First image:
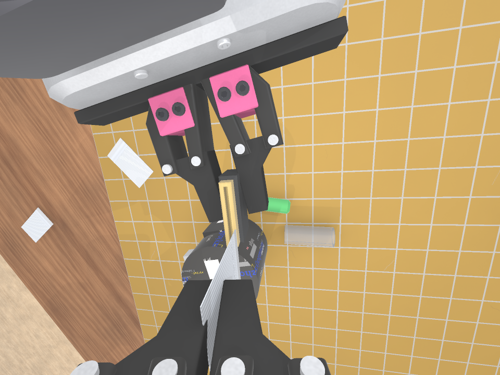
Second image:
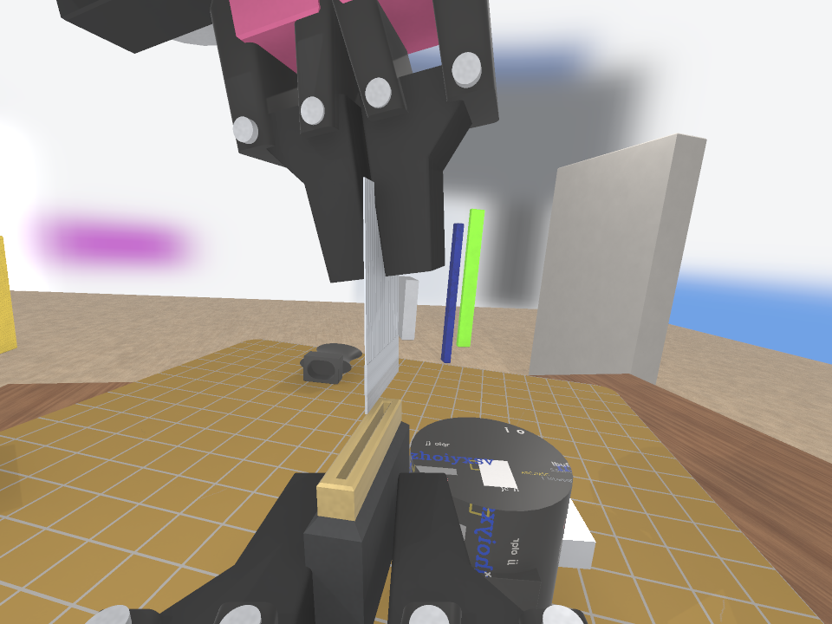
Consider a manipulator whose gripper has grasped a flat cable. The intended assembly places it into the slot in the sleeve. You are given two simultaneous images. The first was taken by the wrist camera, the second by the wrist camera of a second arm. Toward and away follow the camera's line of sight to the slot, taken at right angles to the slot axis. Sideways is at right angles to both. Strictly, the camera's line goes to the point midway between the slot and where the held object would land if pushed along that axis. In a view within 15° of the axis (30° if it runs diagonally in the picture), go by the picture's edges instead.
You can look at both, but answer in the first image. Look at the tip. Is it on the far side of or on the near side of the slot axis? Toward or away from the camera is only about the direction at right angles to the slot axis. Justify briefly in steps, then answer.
The first image: tip at [237, 254], slot at [228, 216]
The second image: tip at [384, 389], slot at [368, 432]
Let g be the gap along the axis, d the offset away from the first image's camera, and s the offset to the right in the first image
s ≈ 10.4 mm
In the first image it looks 13.0 mm out along the axis: 0.43 g + 0.9 d - 0.12 s = 13.0
In the second image it looks 9.0 mm out along the axis: 0.88 g + 0.34 d + 0.34 s = 9.0
Solving: g = 0.1 mm, d = 15.8 mm
Answer: far side
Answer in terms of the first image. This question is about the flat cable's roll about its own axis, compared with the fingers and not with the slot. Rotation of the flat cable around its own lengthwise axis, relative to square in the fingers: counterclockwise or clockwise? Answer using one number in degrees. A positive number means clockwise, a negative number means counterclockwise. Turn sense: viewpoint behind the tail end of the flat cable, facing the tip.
-4
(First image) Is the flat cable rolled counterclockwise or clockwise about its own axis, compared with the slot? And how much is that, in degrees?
1 degree clockwise
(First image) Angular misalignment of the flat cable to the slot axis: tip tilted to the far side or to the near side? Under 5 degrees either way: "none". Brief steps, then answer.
If it were straight, the flat cable would be seen about 33° from end-on
It's seen about 33° from end-on
Its tail end leans 33 - 33 = 0°
Answer: none
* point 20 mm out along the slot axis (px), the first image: [216, 237]
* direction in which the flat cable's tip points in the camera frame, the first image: [0.13, -0.25, 0.96]
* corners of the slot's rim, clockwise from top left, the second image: [383, 401], [390, 401], [345, 478], [335, 476]
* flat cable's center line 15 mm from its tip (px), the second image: [384, 325]
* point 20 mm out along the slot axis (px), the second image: [366, 321]
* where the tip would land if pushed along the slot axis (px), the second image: [384, 390]
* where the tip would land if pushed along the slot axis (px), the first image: [237, 254]
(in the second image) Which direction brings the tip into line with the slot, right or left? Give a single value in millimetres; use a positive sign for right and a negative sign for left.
-3.3
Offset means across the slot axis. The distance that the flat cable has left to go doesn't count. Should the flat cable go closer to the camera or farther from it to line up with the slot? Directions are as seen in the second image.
Closer
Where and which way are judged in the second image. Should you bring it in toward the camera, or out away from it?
In toward the camera
